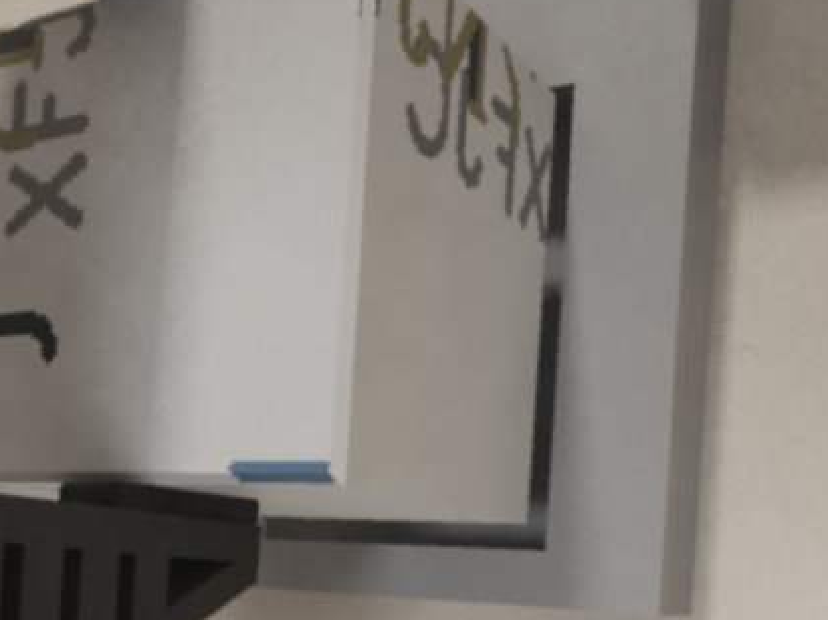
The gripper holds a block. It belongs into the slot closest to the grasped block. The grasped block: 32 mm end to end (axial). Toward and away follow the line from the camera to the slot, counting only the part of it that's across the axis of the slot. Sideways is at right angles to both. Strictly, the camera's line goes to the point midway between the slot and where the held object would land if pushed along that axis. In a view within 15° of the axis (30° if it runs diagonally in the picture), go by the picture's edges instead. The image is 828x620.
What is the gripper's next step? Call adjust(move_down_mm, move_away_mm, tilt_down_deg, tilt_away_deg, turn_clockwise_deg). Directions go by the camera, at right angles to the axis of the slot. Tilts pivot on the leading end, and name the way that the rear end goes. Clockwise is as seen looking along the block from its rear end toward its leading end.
adjust(0.6, 0.9, 0, 0, 0)
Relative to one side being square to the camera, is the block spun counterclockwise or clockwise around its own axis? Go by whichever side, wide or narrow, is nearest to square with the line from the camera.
counterclockwise
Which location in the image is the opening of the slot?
(359, 331)
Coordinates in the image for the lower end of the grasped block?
(360, 325)
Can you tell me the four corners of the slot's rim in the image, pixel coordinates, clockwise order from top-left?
(206, 151), (575, 82), (545, 550), (182, 535)
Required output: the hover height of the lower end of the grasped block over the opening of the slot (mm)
1.6
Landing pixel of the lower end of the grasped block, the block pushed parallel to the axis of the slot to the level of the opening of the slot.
(368, 328)
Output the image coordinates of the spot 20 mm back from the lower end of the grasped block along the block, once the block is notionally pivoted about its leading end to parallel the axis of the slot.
(237, 274)
